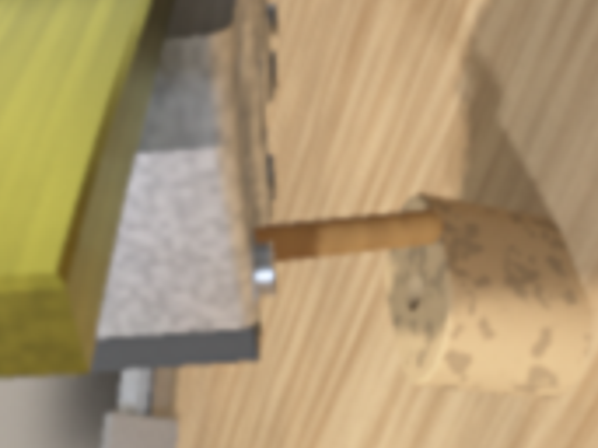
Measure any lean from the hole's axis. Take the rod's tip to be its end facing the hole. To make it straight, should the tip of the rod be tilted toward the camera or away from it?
The tip should be tilted 15.8° toward the camera.

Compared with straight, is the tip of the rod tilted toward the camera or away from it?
The tip is tilted 15.8° away from the camera.

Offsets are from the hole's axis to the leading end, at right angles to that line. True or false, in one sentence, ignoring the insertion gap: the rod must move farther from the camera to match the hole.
True, it must move farther from the camera.

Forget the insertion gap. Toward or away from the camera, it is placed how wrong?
Too much toward the camera

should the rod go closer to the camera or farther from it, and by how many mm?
farther from the camera, 7.5 mm

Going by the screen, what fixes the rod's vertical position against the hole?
Bring it lower

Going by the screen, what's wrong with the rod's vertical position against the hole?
It's high

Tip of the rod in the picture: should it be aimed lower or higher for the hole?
lower

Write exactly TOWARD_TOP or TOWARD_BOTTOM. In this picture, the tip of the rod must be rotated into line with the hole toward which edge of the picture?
TOWARD_BOTTOM
